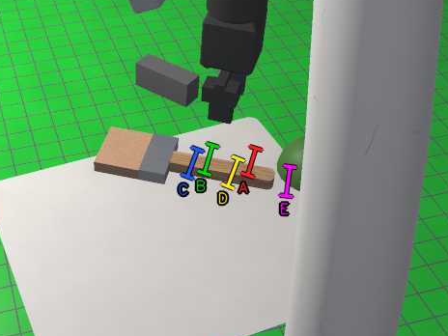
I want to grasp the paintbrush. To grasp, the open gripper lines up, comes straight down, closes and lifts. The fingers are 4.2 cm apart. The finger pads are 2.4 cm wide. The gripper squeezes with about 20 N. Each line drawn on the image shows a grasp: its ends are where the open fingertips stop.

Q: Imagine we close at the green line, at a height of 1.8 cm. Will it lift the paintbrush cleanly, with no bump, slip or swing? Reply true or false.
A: false
